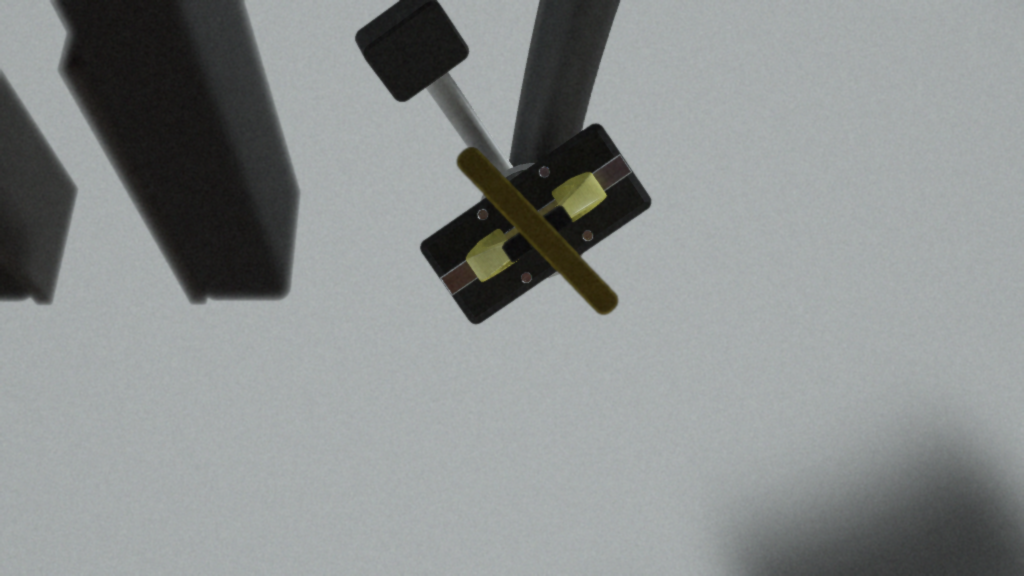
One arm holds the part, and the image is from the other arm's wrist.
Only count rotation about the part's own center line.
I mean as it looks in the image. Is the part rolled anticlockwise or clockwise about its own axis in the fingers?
Anticlockwise
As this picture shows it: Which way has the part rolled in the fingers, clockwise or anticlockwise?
Anticlockwise
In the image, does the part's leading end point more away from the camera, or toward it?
Toward
